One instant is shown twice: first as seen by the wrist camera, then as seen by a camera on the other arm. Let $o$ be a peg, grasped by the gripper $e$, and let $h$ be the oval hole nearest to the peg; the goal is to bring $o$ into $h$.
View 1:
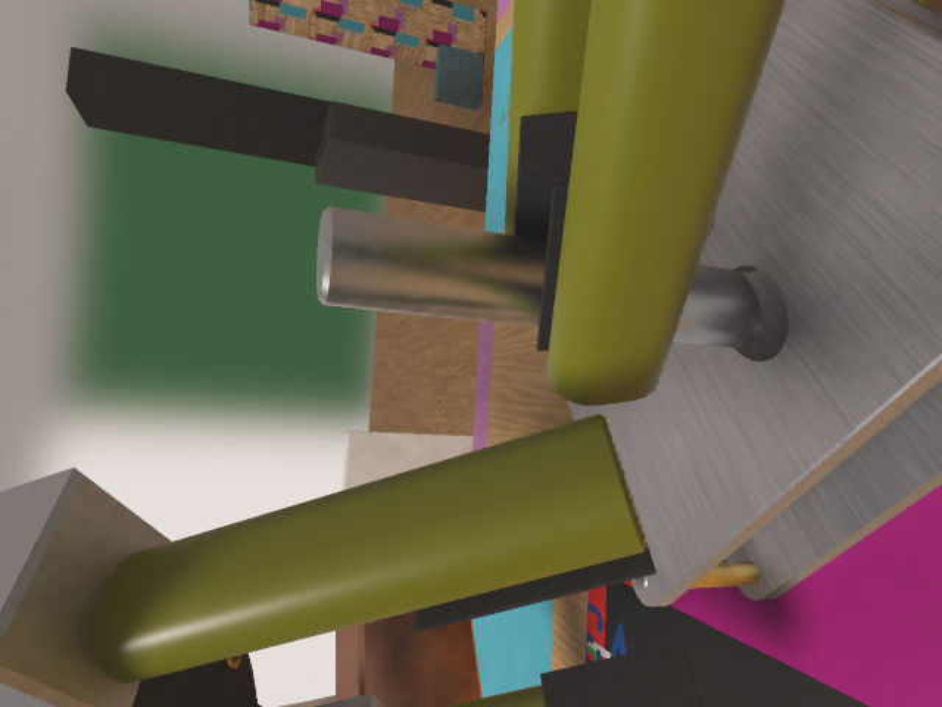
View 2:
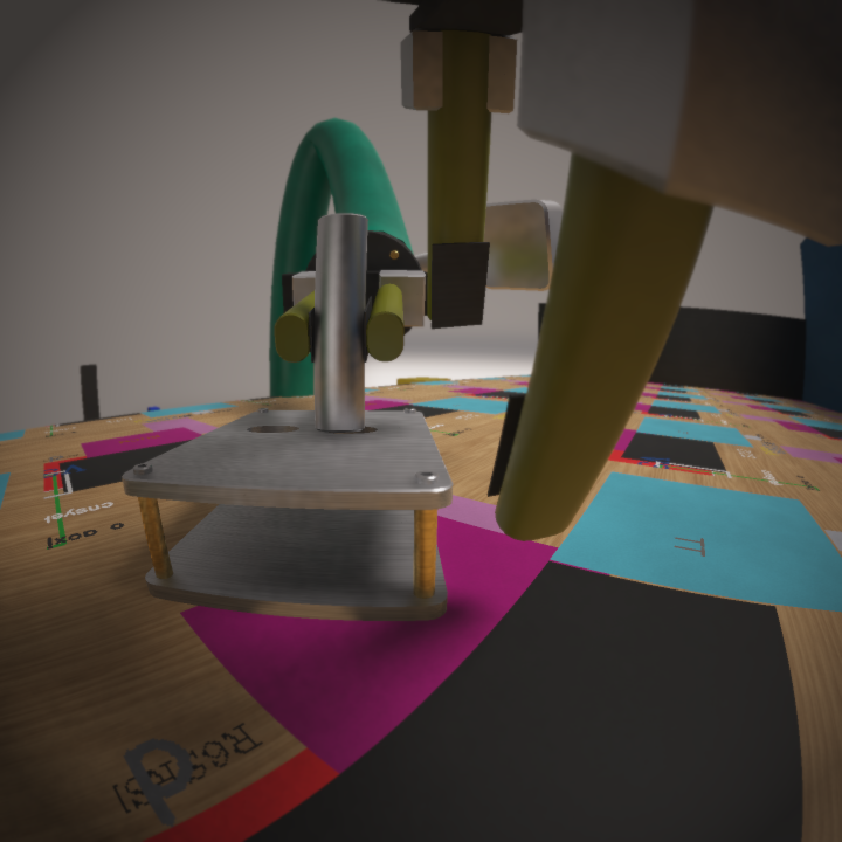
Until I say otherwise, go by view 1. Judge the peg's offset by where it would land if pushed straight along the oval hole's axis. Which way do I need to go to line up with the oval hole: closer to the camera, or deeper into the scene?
Closer to the camera.
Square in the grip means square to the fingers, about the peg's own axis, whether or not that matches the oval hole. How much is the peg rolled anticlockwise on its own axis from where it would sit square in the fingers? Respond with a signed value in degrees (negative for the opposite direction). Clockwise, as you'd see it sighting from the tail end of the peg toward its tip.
0
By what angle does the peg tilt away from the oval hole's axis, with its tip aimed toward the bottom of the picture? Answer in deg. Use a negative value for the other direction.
0
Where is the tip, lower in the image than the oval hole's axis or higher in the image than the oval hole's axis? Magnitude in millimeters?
0.4 mm higher
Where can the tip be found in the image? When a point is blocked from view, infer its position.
(734, 308)
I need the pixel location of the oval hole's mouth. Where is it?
(750, 312)
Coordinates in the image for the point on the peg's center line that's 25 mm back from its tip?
(613, 292)
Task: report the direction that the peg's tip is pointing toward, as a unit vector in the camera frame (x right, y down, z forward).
[0.94, 0.08, 0.33]
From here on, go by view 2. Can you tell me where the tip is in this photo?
(339, 429)
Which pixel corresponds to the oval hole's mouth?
(349, 429)
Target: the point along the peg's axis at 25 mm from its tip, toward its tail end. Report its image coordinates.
(339, 355)
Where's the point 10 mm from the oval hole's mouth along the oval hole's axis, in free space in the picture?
(349, 400)
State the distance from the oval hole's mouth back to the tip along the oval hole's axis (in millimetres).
0.3
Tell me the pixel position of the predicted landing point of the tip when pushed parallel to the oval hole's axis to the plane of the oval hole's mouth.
(339, 430)
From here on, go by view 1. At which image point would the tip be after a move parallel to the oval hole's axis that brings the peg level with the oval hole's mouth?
(736, 308)
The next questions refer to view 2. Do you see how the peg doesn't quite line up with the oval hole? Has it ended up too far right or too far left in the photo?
It's ended up too far left.
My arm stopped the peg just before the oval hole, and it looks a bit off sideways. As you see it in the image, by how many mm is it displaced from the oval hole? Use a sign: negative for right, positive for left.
+3.3 mm
